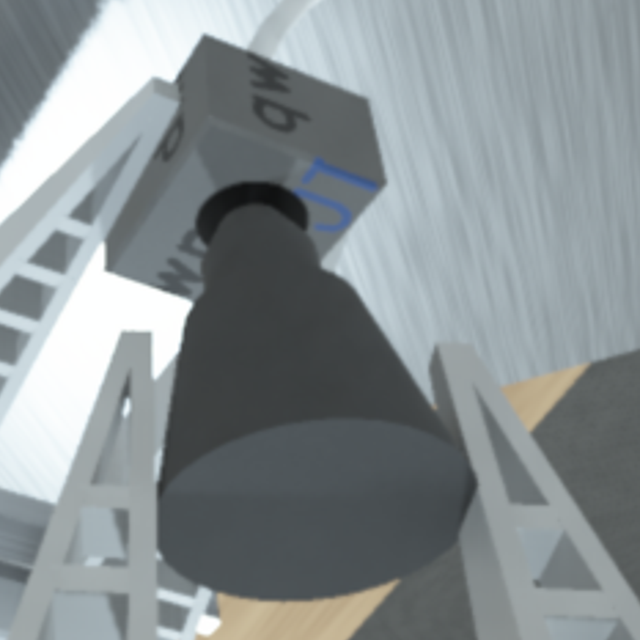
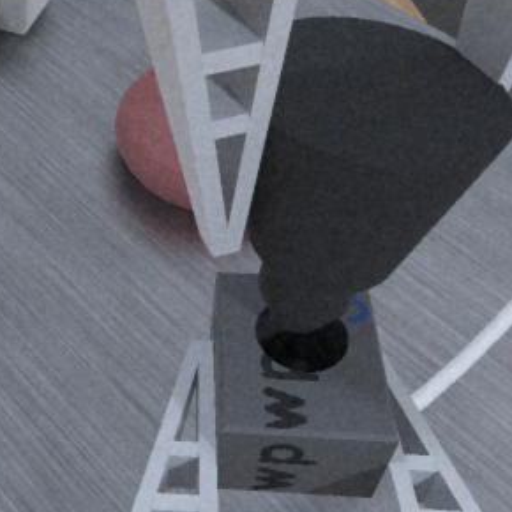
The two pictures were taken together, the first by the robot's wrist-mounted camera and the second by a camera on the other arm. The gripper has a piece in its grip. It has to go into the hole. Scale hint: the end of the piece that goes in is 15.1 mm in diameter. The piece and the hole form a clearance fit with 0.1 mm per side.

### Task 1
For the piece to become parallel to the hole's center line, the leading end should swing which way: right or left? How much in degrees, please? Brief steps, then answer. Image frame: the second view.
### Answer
Leading end at (296, 312)
30 mm back along its center line: (344, 171)
If it were straight, that would be at (329, 175)
The difference has a component of 13.9 px right
At about 7.51 px/mm, that's 13.9 / 7.51 = 1.9 mm
Its tail end leans asin(1.9 / 30) = 4° that way, so its leading end points left
So: 4 degrees right
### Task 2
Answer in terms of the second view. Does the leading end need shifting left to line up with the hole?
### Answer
No
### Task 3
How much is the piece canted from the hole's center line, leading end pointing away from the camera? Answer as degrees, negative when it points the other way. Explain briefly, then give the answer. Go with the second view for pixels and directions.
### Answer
Leading end at (296, 312)
30 mm back along its center line: (344, 171)
If it were straight, that would be at (329, 175)
The difference has a component of 7.9 px away from the camera
At about 4.7 px/mm, that's 7.9 / 4.7 = 1.7 mm
Its tail end leans asin(1.7 / 30) = 3° that way, so its leading end points toward the camera
So: -3
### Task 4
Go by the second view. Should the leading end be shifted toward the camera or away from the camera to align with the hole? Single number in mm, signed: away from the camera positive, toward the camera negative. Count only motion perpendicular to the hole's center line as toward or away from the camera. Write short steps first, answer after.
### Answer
The second view: leading end at (296, 312), hole at (301, 333)
The first view: leading end at (251, 228), hole at (251, 222)
Let g be the gap along the axis, d the offset away from the second view's camera, and s the offset to the right in the second view
s ≈ -1.7 mm
In the second view it looks 3.1 mm out along the axis: 0.62 g + 0.78 d + 0.01 s = 3.1
In the first view it looks 0.7 mm out along the axis: 0.69 g - 0.47 d + 0.54 s = 0.7
Solving: g = 3.3 mm, d = 1.4 mm
So: -1.4
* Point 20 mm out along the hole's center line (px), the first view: (262, 334)
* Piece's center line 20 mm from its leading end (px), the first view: (276, 343)
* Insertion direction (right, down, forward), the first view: [0.06, -0.67, 0.74]
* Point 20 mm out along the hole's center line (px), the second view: (322, 251)
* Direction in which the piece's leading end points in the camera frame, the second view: [-0.07, 0.72, 0.69]
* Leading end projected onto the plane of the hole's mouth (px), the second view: (293, 324)
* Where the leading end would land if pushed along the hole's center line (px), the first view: (249, 211)
